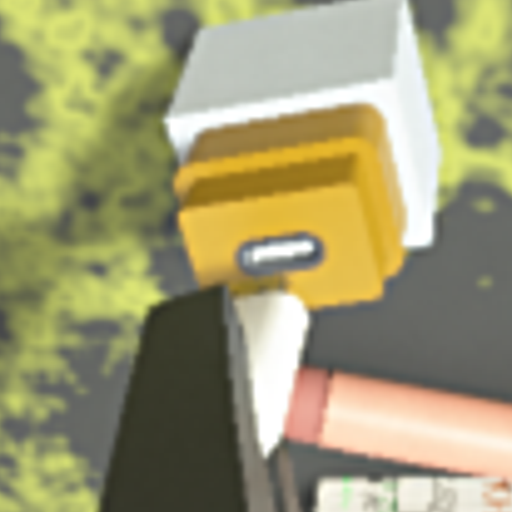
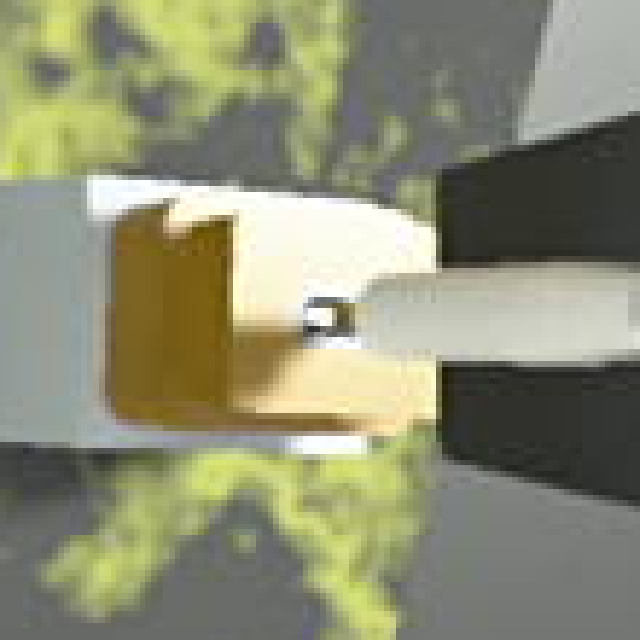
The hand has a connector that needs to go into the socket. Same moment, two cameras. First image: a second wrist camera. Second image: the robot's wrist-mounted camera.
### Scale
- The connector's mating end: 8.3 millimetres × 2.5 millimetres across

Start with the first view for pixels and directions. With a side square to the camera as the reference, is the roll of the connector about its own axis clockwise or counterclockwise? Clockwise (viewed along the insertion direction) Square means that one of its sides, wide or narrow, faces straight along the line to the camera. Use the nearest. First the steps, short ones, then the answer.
Across its tip, its midline runs from (222, 293) to (290, 280)
Square to the camera, that would run from (221, 276) to (290, 297)
So it's rolled about 32° counterclockwise
Final answer: Counterclockwise
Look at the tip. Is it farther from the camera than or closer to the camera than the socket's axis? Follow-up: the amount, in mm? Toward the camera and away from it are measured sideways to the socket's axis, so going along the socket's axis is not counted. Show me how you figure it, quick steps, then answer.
The first view: tip at (255, 286), socket at (280, 254)
The second view: tip at (374, 316), socket at (348, 317)
Let g be the gap along the axis, d the offset away from the first view's camera, and s the offset to the right in the first view
s ≈ -1.7 mm
In the first view it looks 4.3 mm out along the axis: 0.52 g + 0.85 d + 0.01 s = 4.3
In the second view it looks 2.0 mm out along the axis: 0.55 g - 0.43 d + 0.71 s = 2.0
Solving: g = 6.6 mm, d = 1.0 mm
Final answer: Farther, 1.0 mm
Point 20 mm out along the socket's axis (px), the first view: (255, 349)
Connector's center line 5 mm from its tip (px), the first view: (248, 310)
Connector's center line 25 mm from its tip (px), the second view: (596, 312)
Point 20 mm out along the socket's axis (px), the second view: (508, 314)
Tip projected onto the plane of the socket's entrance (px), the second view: (327, 317)
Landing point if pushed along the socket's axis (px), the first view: (264, 257)
